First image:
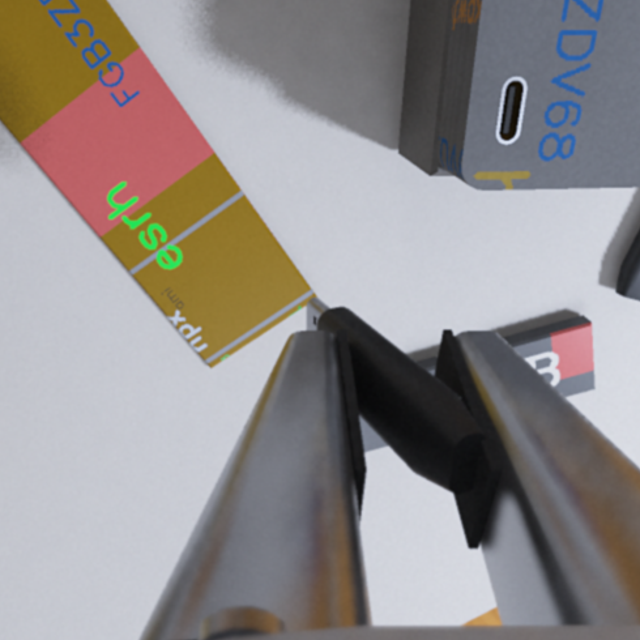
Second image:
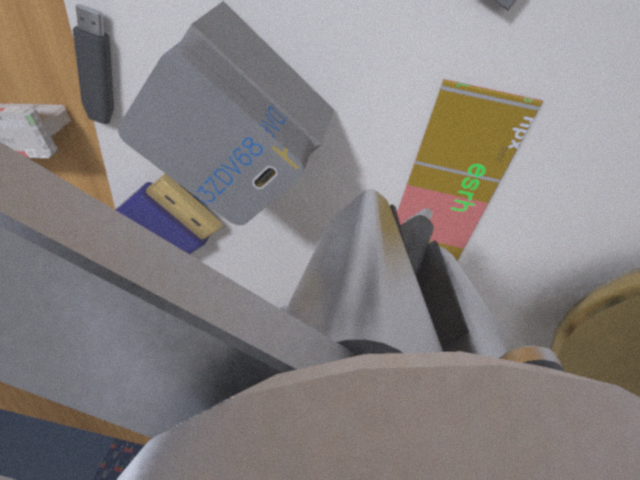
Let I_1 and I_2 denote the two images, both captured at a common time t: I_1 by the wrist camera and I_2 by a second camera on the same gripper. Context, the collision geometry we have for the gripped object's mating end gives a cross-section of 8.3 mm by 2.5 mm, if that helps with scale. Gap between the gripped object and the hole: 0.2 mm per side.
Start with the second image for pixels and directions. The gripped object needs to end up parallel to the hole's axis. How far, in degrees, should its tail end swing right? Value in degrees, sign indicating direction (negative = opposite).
13.8
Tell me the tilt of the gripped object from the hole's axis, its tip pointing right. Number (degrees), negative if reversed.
13.8
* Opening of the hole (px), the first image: (511, 111)
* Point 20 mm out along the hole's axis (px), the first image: (575, 131)
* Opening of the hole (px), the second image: (264, 177)
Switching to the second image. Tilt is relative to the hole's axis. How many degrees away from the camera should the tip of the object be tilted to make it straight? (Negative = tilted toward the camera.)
-9.0°
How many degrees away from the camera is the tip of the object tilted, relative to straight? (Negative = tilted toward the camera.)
9.0°
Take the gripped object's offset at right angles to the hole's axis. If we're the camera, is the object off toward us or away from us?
toward us
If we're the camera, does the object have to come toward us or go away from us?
away from us
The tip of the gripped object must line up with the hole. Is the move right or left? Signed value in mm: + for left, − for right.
41.2
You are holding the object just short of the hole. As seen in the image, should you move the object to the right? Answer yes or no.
No
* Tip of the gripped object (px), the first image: (312, 322)
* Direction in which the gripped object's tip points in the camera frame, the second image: [0.38, -0.47, 0.80]
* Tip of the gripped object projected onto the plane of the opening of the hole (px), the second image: (418, 193)
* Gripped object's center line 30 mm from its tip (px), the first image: (419, 420)
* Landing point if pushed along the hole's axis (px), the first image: (304, 296)
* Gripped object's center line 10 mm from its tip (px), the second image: (409, 237)
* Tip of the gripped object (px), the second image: (417, 218)
